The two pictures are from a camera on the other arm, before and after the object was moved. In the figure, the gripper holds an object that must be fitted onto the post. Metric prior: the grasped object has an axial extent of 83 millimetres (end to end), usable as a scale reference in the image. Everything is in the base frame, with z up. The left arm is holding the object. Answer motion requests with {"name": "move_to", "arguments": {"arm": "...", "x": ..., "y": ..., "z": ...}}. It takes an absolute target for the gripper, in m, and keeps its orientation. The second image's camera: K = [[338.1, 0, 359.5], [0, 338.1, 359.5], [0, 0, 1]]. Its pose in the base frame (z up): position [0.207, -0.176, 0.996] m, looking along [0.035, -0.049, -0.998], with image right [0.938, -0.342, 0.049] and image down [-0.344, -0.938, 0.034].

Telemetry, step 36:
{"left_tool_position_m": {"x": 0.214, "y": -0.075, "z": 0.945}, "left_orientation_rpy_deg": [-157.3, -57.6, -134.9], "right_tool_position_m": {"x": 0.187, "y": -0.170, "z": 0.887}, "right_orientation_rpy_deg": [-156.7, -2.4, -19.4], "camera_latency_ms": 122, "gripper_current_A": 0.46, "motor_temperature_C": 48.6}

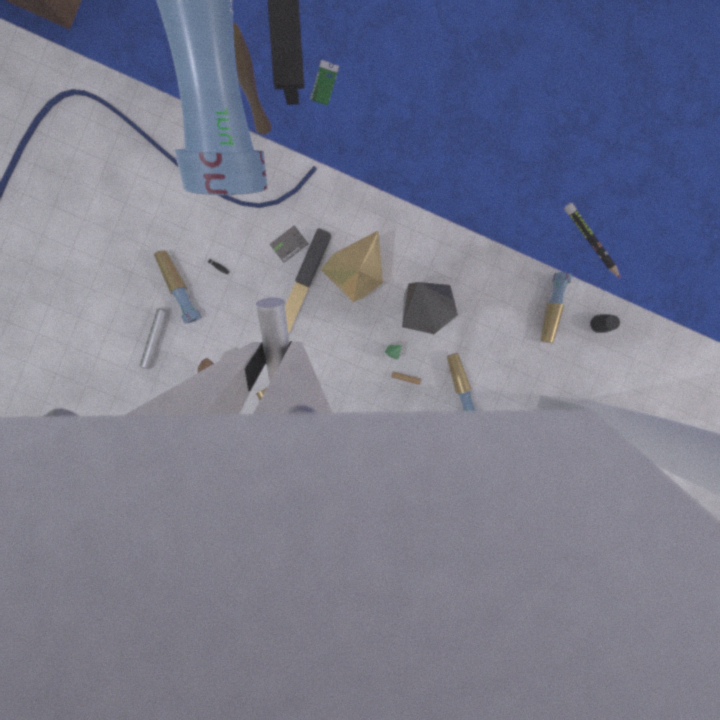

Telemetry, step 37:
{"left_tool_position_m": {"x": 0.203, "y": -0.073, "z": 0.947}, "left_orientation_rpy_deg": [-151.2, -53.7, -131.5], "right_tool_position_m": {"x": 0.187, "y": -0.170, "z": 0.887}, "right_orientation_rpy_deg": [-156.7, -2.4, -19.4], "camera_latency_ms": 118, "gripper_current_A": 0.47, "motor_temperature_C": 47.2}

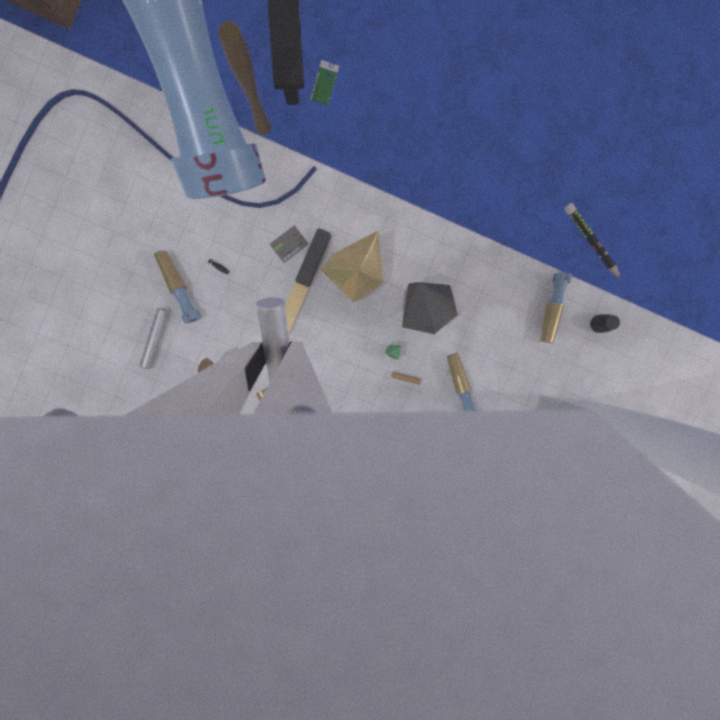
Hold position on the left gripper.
{"name": "move_to", "arguments": {"arm": "left", "x": 0.203, "y": -0.073, "z": 0.947}}
